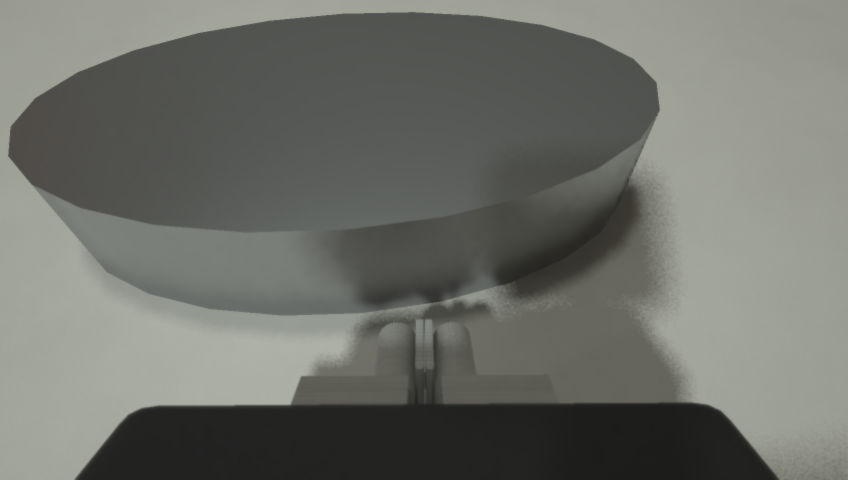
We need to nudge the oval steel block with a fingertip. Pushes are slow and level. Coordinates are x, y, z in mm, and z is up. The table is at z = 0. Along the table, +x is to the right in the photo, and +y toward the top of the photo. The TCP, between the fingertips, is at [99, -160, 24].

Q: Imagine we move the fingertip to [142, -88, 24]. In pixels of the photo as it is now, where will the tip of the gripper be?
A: [570, 132]

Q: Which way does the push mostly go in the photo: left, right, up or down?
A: up

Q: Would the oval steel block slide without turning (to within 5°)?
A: No
